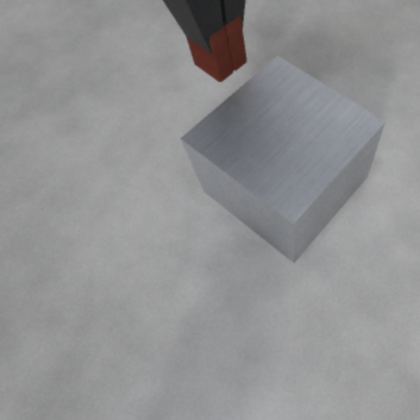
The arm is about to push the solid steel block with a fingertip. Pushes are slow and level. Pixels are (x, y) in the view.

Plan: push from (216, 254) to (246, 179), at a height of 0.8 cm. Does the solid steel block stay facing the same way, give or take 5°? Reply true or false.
false
